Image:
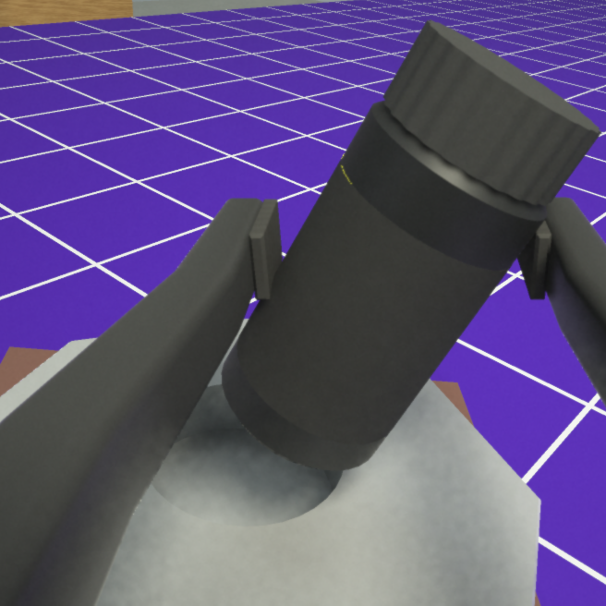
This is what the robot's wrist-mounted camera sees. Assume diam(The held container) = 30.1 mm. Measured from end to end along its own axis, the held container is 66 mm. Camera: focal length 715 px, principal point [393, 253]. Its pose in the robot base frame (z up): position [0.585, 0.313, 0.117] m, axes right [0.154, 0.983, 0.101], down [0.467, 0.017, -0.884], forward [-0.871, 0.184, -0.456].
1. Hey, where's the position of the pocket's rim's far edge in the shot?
[259, 385]
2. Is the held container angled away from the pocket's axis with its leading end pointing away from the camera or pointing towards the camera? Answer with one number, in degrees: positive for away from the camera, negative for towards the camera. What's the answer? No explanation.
0
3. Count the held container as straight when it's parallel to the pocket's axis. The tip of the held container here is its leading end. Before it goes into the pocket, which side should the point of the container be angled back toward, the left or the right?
It should be angled back toward the right.
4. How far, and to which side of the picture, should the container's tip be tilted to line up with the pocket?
18° to the right
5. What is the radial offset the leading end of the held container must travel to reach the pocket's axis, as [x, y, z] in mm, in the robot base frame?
[-5.9, -7.2, 0.8]
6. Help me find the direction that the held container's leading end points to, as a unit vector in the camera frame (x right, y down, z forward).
[-0.50, 0.78, 0.37]
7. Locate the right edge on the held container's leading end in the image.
[363, 436]
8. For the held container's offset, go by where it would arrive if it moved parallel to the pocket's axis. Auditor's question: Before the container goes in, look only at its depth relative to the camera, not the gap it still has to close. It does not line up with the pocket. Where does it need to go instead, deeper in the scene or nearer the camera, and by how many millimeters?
Deeper in the scene, 5 mm
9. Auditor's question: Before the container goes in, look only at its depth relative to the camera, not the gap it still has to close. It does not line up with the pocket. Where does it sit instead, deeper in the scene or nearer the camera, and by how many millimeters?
Nearer the camera, 5 mm
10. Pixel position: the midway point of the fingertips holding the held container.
[399, 228]
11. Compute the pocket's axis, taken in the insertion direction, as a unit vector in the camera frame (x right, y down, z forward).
[-0.21, 0.88, 0.43]
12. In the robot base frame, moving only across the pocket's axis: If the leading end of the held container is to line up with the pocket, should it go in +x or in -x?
-x
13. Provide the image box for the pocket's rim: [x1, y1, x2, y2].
[140, 383, 344, 525]
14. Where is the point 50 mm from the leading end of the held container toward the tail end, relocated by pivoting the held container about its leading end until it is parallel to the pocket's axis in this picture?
[352, 135]
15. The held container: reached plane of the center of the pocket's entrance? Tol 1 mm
No
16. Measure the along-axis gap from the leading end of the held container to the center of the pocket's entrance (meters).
0.015 m
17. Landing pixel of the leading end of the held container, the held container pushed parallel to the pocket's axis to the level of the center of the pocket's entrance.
[285, 471]
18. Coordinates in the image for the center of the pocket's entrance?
[246, 446]
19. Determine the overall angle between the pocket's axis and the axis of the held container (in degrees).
18°
